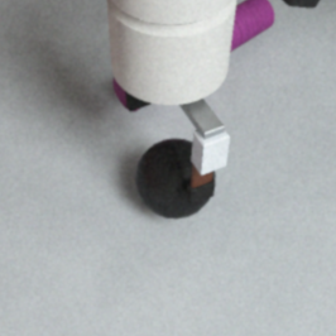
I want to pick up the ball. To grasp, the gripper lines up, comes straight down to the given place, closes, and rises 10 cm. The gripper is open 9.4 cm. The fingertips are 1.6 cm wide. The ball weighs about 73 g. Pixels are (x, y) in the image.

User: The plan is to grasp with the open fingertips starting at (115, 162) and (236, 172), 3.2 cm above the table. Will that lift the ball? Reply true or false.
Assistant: true
